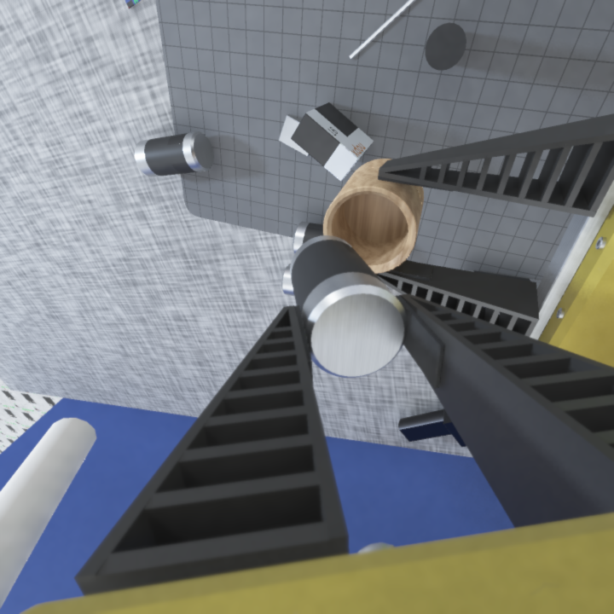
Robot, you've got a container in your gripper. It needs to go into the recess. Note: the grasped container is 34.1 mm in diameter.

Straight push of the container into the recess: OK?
No. Swing the container's back end 18.2 degrees to the left and 22.0 degrees further from the camera, pivoting on its leading end. Shift the container 11 mm to the right and 18 mm nearer to the camera. Then push it straight in.
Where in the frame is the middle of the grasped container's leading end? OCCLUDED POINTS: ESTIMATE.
(324, 268)
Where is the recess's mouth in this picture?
(367, 233)
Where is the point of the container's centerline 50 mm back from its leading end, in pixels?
(345, 311)
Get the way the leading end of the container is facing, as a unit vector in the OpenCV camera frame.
[-0.11, -0.41, 0.90]
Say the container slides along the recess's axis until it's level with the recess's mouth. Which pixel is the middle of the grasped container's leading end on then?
(333, 251)
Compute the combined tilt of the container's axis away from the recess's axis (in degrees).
28.3 degrees
